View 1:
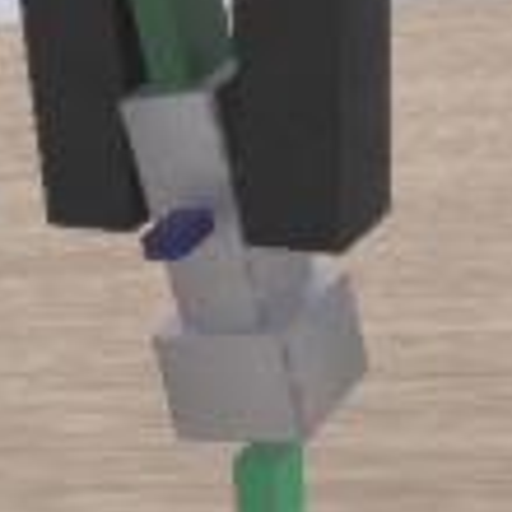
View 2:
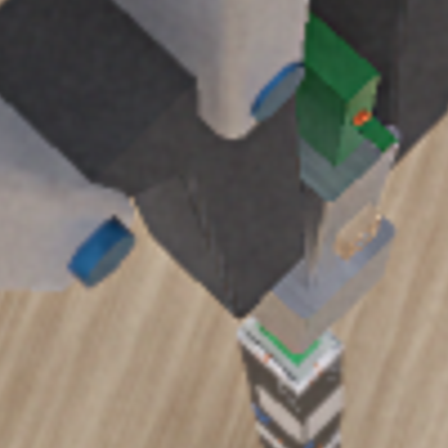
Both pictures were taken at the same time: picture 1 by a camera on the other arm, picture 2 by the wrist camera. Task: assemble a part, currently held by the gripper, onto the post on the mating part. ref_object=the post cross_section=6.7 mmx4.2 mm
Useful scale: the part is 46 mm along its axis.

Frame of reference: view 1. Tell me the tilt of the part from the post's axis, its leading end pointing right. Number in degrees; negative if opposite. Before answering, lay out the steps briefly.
Leading end at (274, 405)
30 mm back along its center line: (203, 108)
If it were straight, that would be at (258, 102)
The difference has a component of 54.6 px left
At about 11.26 px/mm, that's 54.6 / 11.26 = 4.8 mm
Its rear end leans asin(4.8 / 30) = 9° that way, so its leading end points right
So: +9
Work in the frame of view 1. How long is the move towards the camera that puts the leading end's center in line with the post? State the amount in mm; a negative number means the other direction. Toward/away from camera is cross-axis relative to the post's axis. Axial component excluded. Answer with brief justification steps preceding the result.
View 1: leading end at (274, 405), post at (267, 449)
View 2: leading end at (287, 264), post at (282, 263)
Let g be the gap along the axis, d the offset away from view 1's camera, and s the offset to the right in view 1
s ≈ 0.9 mm
In view 1 it looks 4.2 mm out along the axis: 0.9 g + 0.44 d = 4.2
In view 2 it looks 0.5 mm across the axis (right is positive): 0.9 d - 0.43 s = 0.5
Solving: g = 4.2 mm, d = 1.0 mm
So: +1.0
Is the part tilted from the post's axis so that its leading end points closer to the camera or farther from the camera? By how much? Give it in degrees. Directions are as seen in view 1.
Closer, 2°
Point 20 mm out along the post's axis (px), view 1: (256, 253)
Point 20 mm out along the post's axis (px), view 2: (277, 211)
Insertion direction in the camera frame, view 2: [0.00, 0.16, 0.99]
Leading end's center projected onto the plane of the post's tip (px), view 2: (288, 273)
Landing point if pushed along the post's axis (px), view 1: (276, 444)
